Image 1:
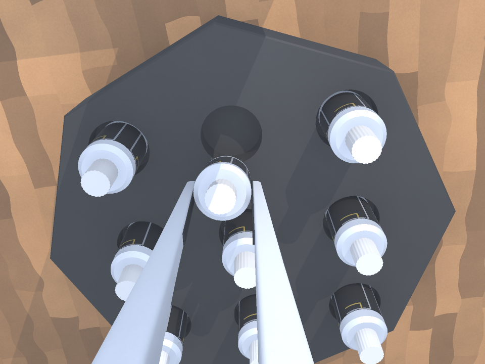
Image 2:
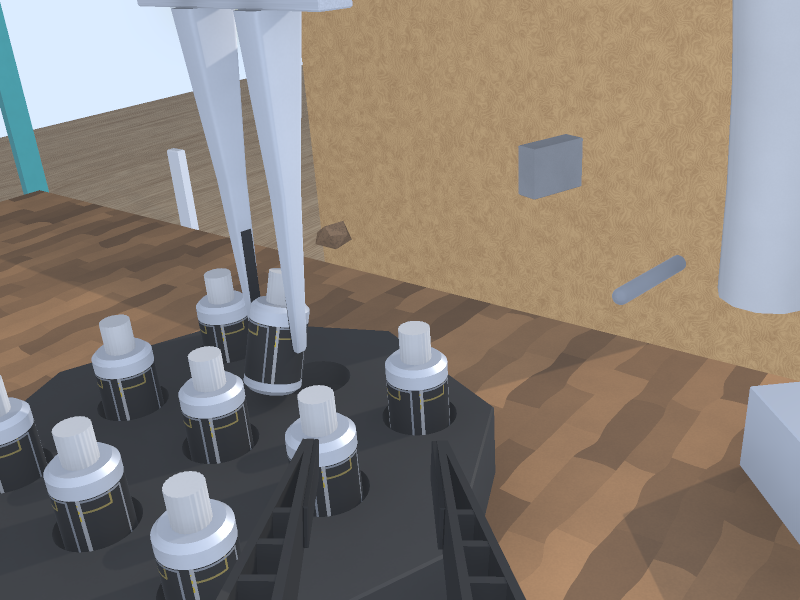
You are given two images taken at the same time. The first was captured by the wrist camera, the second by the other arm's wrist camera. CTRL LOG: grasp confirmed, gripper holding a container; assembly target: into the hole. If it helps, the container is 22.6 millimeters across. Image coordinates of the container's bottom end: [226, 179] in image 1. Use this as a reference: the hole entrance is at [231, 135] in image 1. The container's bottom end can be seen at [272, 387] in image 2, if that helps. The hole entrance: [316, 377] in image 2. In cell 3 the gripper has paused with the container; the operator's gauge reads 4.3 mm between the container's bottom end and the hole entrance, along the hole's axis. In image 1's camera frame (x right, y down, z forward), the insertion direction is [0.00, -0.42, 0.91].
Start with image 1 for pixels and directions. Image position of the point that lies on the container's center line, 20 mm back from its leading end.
[224, 187]

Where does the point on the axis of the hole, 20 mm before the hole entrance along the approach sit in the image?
[230, 151]

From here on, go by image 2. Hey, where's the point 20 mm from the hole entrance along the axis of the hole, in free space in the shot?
[310, 334]

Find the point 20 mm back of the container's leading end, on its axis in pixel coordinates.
[277, 338]

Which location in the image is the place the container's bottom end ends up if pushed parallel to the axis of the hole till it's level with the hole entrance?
[273, 396]

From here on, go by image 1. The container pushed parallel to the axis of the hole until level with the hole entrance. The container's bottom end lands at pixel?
[226, 176]

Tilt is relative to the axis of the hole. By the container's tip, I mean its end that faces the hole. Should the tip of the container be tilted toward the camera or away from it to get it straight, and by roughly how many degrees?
Toward the camera, 16°

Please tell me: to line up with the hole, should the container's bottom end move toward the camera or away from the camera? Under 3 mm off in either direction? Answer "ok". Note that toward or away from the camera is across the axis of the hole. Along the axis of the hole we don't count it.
toward

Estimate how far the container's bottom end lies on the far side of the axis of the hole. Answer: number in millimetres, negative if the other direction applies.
+20
